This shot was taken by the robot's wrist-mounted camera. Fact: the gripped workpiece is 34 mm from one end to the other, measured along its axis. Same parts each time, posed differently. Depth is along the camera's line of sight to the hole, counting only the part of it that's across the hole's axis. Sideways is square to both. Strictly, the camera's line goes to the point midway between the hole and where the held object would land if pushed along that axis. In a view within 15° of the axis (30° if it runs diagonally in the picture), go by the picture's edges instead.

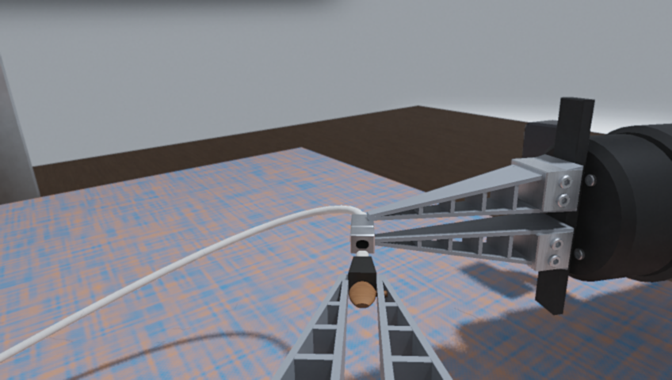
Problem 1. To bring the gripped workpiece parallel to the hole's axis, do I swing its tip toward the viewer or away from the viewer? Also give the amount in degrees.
0°

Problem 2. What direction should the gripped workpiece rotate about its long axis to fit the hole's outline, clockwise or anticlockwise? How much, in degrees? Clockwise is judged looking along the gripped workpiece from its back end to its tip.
0°
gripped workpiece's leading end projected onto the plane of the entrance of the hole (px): (362, 244)

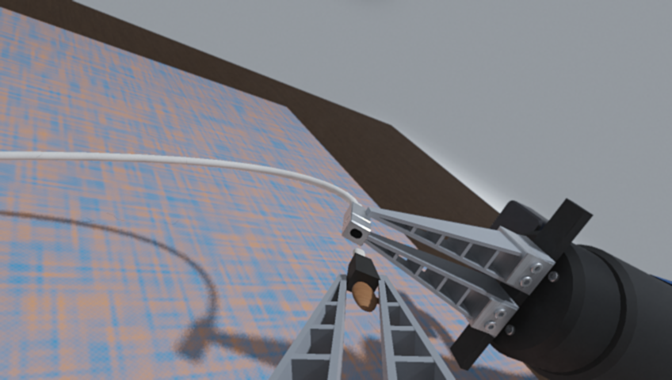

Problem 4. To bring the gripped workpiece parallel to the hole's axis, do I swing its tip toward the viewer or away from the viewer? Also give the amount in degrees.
away, 3°

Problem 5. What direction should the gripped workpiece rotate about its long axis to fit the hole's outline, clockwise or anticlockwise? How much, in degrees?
clockwise, 4°
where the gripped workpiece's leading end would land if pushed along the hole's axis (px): (359, 235)

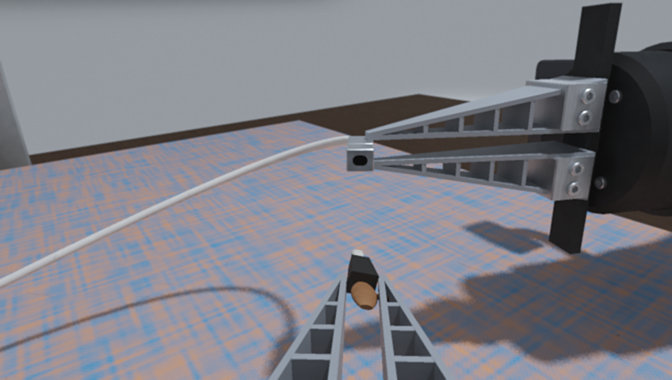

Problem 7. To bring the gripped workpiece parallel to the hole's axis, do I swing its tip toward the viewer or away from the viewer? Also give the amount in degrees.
0°

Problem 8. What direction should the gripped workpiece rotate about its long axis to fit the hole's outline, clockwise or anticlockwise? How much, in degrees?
anticlockwise, 13°
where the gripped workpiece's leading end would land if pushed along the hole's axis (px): (357, 252)

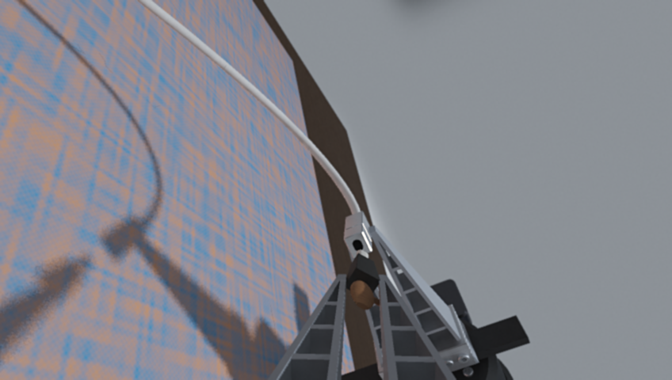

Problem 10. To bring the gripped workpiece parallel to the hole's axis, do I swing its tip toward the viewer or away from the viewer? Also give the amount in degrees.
0°

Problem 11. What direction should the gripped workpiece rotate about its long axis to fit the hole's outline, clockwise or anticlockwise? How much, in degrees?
clockwise, 36°
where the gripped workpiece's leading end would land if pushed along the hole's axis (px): (361, 243)

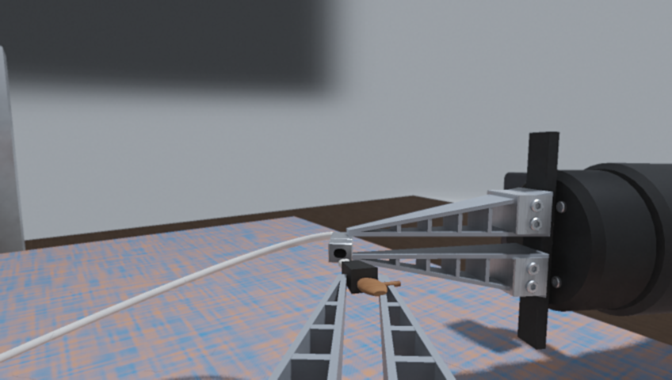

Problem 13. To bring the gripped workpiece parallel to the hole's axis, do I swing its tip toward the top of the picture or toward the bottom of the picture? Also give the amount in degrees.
down, 1°

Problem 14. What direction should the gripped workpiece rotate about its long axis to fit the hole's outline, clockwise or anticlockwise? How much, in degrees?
clockwise, 1°
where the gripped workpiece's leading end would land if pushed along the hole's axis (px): (345, 255)

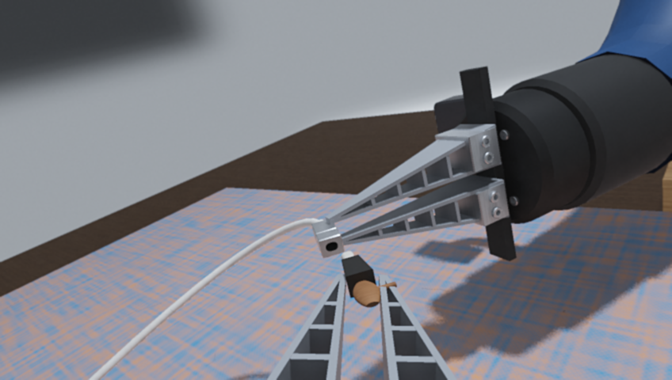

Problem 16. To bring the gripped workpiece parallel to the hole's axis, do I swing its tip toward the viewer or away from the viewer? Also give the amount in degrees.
away, 3°

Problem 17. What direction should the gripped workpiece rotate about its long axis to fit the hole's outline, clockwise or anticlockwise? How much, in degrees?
anticlockwise, 1°
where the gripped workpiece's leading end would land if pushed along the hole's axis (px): (338, 240)

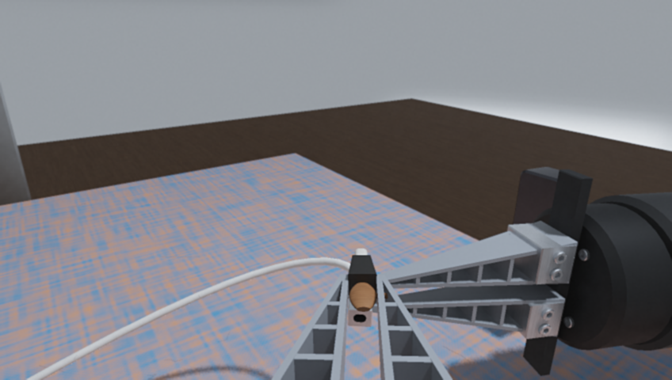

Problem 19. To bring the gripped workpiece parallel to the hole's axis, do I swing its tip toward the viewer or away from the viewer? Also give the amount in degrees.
away, 2°

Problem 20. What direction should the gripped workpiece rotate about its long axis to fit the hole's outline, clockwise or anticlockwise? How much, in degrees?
clockwise, 3°
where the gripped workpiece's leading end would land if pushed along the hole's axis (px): (360, 249)
